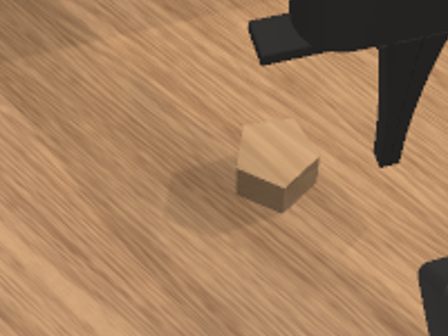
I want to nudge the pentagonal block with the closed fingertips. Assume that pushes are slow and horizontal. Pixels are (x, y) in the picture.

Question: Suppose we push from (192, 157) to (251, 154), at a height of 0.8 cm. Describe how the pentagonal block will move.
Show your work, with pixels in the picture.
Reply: In the picture, it goes mostly right.
The center of mass is at (274, 164).
The push's line passes above the center of mass.
Pushing right, above the center of mass, turns it clockwise.
Answer: It slides, and turns clockwise by about 10° (seen from above).
